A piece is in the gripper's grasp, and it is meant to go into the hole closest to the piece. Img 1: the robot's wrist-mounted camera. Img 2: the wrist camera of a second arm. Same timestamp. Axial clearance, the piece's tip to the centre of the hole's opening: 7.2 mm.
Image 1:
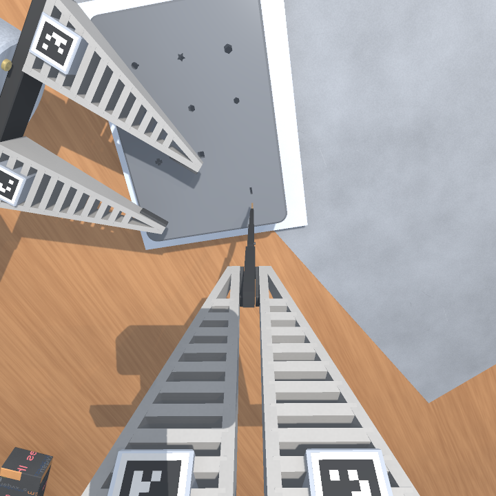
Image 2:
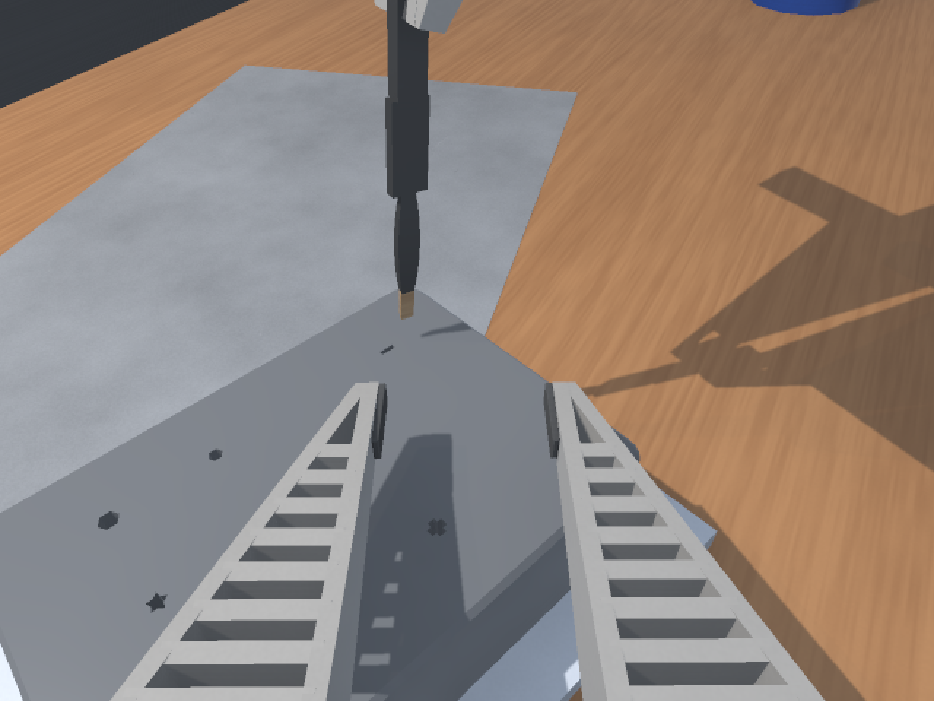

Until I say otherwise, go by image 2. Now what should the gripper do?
Swing the piece's tail end 6 deg to the left, pivoting on its tip. Turn it 9 deg anticlockwise, as seen from its tail end. Shift the piece 6.1 mm to the left and 3.4 mm toward the viewer. Then push it straight in.

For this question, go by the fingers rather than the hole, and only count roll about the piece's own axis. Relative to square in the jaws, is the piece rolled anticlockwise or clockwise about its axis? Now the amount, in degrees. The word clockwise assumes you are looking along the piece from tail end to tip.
Unclear from this view: probably between 12 deg clockwise and 23 deg anticlockwise. A closer look or another angle would help.
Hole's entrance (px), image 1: [251, 190]
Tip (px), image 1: [252, 205]
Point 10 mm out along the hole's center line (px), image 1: [251, 194]
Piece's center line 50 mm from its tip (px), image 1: [250, 245]
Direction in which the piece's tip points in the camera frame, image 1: [0.02, -0.46, 0.89]
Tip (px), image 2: [406, 317]
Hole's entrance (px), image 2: [387, 349]
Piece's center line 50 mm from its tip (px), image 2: [407, 130]
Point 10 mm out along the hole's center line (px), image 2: [382, 320]
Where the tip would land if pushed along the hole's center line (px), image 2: [409, 337]
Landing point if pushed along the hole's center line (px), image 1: [252, 202]

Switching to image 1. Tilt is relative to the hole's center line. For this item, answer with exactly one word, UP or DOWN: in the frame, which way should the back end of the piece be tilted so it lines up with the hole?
UP

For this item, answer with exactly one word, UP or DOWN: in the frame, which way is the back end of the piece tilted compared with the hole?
DOWN

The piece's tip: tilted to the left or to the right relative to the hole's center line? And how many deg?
Right, 1 deg

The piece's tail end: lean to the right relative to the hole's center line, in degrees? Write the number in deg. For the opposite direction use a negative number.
-1
